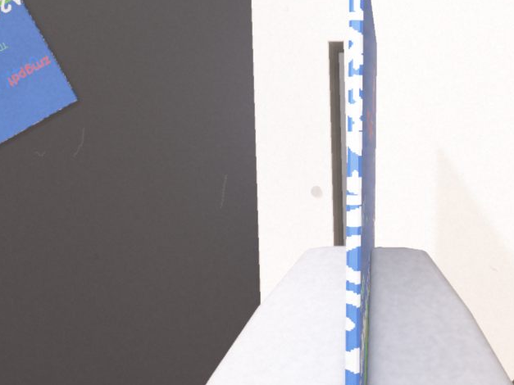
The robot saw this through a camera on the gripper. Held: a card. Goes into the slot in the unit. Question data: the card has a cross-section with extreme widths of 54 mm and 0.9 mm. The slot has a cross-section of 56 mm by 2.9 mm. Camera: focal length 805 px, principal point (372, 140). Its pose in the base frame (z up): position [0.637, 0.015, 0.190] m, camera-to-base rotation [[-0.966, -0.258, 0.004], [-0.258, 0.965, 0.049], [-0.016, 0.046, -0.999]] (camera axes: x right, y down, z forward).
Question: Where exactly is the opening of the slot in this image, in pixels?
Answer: (339, 190)

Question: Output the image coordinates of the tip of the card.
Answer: (372, 204)

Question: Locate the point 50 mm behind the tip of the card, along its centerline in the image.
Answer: (365, 261)

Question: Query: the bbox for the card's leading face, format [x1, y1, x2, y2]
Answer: [368, 53, 377, 352]

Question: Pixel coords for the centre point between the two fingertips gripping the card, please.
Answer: (366, 257)

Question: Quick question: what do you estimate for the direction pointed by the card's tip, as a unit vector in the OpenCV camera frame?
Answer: [0.02, -0.05, 1.00]

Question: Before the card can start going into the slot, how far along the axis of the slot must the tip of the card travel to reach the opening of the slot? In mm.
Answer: Can't tell exactly from nearly end-on: probably 12 to 29 mm. A side view would help.

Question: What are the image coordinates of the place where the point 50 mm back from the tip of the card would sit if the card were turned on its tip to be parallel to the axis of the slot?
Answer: (365, 261)

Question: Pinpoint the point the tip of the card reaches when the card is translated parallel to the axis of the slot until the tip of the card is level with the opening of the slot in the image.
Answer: (373, 194)

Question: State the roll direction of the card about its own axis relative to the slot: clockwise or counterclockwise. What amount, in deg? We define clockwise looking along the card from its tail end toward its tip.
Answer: clockwise, 2°

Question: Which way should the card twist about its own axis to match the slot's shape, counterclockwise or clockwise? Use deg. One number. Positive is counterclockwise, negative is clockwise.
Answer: 2

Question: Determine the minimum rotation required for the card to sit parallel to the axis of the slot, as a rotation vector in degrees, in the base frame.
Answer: [0, 0, 0]

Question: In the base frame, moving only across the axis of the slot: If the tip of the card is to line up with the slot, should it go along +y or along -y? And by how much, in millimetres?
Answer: +y, 0.9 mm

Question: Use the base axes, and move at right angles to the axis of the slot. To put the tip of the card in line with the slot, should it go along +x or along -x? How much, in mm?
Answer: +x, 6.4 mm

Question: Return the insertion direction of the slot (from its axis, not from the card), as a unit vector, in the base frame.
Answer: [0.00, 0.00, -1.00]

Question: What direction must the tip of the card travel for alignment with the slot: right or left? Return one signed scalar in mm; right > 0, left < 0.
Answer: -6.4

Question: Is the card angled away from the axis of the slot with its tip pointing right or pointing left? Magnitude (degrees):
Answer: 0°

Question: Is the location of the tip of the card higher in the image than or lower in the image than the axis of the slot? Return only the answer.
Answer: lower

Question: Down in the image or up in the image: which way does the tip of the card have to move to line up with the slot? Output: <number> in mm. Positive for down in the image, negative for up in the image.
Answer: -0.8
